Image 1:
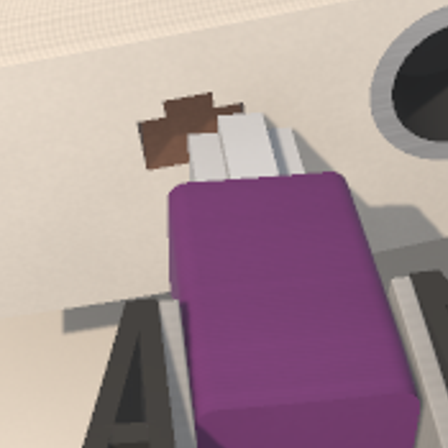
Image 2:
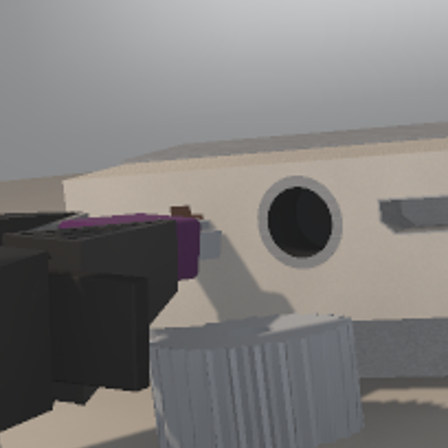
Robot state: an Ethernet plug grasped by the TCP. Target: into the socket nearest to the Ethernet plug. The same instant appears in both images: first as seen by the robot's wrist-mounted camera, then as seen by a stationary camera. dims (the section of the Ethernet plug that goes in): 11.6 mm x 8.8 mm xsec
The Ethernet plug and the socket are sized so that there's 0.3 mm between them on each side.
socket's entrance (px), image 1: [194, 137]
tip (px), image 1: [239, 154]
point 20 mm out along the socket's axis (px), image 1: [215, 258]
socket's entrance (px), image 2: [182, 229]
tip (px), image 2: [199, 242]
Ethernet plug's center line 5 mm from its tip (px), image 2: [189, 243]
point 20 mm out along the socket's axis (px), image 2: [139, 243]
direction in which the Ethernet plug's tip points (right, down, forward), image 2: [0.65, -0.09, 0.76]
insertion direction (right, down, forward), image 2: [0.63, -0.20, 0.75]
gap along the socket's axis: 0.7 mm
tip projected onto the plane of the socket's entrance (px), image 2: [201, 241]
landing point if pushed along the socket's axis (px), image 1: [238, 150]
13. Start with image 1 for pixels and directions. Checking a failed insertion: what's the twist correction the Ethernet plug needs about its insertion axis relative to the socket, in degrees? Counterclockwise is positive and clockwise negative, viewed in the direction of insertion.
8°
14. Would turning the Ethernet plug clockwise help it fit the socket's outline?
No.
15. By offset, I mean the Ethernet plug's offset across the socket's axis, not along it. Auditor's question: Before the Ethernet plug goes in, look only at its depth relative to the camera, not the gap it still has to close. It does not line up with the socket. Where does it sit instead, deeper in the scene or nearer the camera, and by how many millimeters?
Deeper in the scene, 3.2 mm
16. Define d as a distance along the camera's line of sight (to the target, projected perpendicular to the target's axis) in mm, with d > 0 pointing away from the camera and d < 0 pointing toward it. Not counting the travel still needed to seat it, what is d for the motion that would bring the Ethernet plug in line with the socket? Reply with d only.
-3.2
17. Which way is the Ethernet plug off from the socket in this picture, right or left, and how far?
Right, 4.6 mm
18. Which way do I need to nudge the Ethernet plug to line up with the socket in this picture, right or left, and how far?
Left, 4.6 mm
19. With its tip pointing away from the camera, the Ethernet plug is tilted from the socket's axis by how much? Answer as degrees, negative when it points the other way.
+6
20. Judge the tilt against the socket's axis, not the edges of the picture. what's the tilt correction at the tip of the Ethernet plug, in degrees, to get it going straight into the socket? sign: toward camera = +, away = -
+6°
